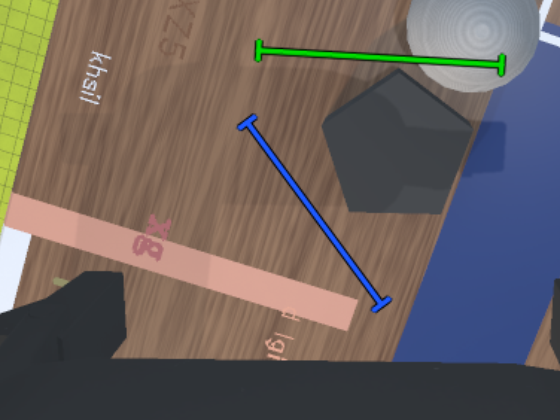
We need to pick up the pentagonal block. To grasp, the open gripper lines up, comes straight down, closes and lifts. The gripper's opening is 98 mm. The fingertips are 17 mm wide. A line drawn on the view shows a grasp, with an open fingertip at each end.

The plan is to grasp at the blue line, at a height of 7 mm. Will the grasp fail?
Yes
